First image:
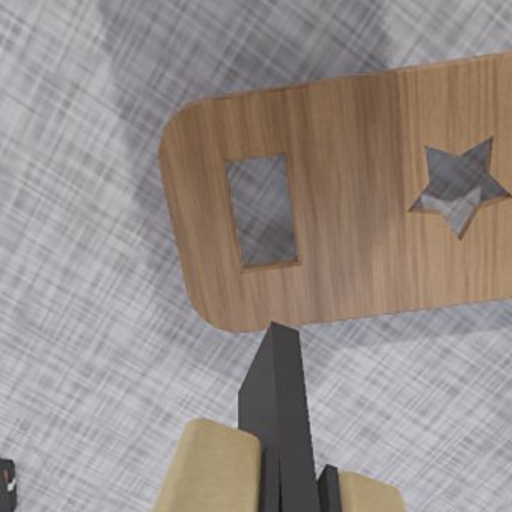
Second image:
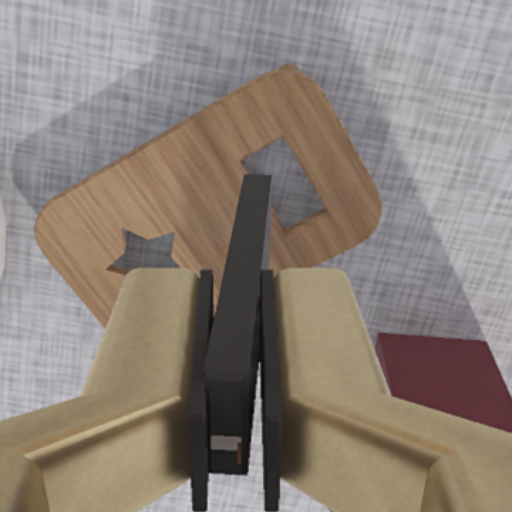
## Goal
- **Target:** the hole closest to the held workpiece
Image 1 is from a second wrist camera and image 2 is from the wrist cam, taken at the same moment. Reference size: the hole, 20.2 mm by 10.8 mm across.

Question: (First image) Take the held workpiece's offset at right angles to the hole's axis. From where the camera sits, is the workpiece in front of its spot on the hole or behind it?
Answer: behind

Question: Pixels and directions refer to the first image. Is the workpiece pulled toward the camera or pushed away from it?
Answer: pushed

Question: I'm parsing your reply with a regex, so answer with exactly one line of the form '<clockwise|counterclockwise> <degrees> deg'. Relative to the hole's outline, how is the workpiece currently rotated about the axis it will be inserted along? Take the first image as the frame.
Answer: clockwise 31 deg

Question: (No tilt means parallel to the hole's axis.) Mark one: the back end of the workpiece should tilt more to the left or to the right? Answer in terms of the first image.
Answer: left

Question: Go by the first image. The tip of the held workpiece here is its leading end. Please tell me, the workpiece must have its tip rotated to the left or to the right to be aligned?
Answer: To the right.

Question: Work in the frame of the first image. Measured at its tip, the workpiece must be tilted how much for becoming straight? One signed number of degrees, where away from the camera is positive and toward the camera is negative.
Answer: +3°

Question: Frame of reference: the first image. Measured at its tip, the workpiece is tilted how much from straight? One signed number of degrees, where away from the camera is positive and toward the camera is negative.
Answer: -3°

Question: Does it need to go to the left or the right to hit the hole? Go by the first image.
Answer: left

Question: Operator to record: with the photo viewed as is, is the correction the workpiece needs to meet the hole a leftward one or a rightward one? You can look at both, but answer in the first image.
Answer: Leftward
